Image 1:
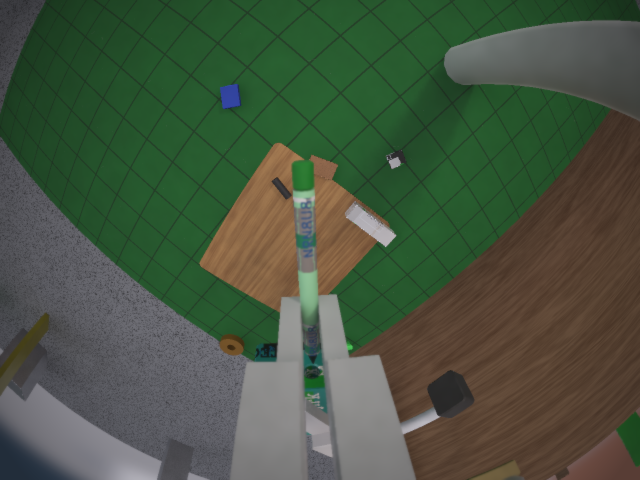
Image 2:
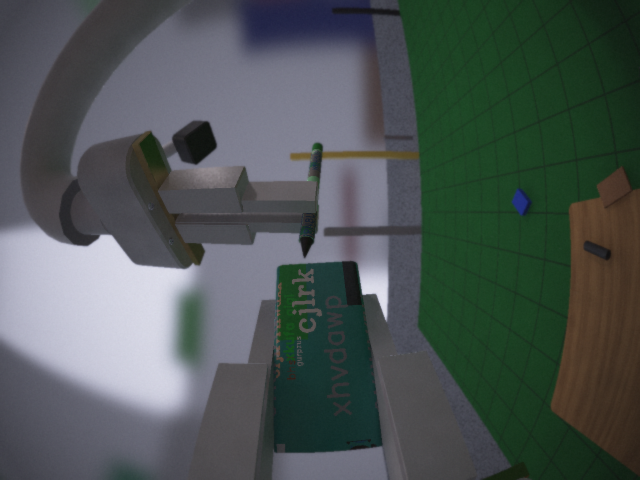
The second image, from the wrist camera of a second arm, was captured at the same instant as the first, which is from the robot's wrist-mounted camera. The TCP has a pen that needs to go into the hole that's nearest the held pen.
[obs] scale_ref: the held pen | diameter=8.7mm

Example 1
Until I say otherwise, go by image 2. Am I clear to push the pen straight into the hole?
No. Swing the pen's rear end 6° to the left, pivoting on its leading end. Shift the pen 1 mm to the right and 1 mm away from the viewer. Then push it straight in.
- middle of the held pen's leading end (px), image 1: [313, 363]
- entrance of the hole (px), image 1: [311, 371]
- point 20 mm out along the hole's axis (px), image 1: [310, 352]
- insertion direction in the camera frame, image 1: [0.02, 0.86, 0.51]
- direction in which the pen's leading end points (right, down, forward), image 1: [0.02, 0.91, 0.41]
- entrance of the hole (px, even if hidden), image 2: [307, 275]
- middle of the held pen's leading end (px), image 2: [304, 258]
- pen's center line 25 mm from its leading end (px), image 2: [308, 223]
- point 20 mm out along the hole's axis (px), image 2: [306, 245]
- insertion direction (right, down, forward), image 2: [0.05, 0.76, -0.65]
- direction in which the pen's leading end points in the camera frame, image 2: [-0.06, 0.76, -0.65]
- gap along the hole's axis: 10 mm
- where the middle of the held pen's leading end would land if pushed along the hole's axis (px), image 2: [304, 274]
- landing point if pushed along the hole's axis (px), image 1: [313, 372]

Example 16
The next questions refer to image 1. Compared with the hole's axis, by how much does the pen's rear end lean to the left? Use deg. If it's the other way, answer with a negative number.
0
